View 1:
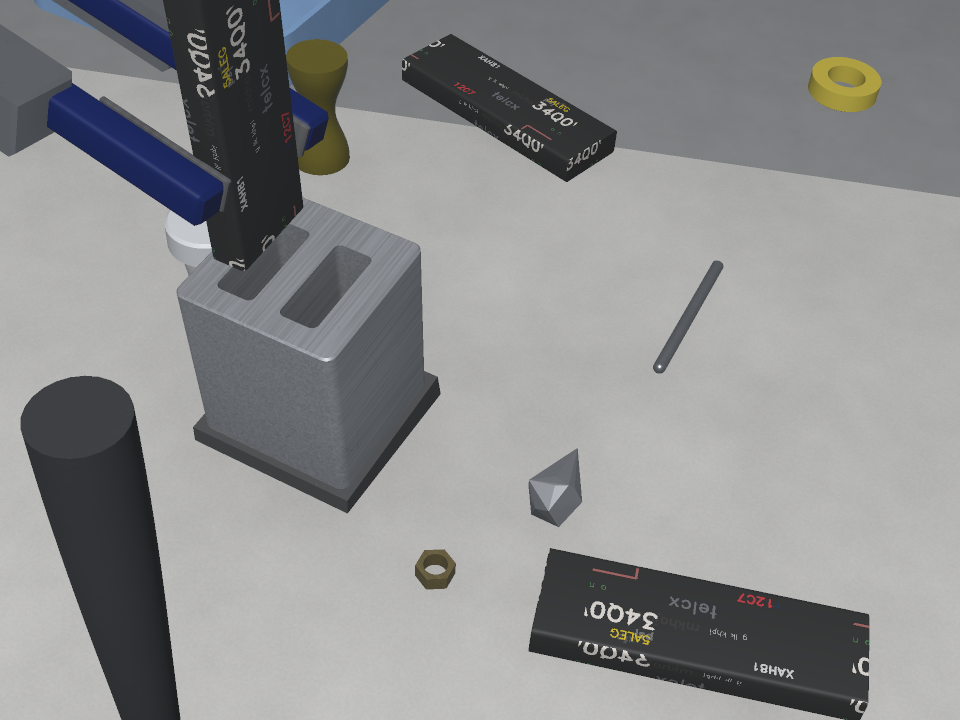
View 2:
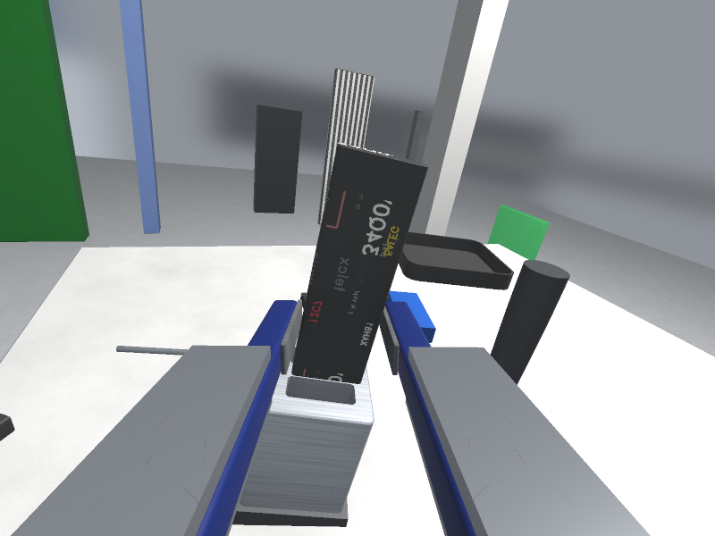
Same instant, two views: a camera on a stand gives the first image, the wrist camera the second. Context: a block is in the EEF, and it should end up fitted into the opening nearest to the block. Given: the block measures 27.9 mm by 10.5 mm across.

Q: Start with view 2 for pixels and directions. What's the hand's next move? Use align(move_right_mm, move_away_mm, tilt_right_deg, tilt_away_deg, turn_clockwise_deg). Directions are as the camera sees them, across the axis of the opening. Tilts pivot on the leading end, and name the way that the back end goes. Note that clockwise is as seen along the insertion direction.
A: align(-0.2, 0.1, 0, 0, 0)
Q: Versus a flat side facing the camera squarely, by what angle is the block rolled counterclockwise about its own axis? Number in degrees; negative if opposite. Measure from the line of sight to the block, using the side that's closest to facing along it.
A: 10
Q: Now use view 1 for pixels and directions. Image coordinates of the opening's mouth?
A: [264, 259]
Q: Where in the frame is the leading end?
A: [259, 231]
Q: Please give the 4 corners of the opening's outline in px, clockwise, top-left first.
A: [276, 218], [312, 233], [250, 302], [214, 286]
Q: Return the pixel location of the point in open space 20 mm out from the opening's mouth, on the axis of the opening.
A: [255, 204]
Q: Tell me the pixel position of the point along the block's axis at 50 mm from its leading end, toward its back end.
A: [235, 77]
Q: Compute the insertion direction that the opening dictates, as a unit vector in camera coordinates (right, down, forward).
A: [-0.01, 0.64, 0.77]
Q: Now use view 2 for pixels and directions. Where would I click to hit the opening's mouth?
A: [321, 390]
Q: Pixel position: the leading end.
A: [326, 371]
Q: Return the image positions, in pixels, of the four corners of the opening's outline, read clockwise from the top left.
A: [288, 375], [354, 384], [356, 405], [284, 396]
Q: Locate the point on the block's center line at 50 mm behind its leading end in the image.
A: [355, 260]
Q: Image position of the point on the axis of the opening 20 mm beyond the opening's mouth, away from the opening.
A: [331, 352]
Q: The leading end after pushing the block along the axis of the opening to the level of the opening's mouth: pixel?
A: [321, 390]
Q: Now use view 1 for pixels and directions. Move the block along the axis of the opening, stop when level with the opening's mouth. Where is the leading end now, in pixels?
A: [263, 259]
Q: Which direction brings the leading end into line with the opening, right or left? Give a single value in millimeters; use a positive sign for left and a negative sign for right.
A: 0
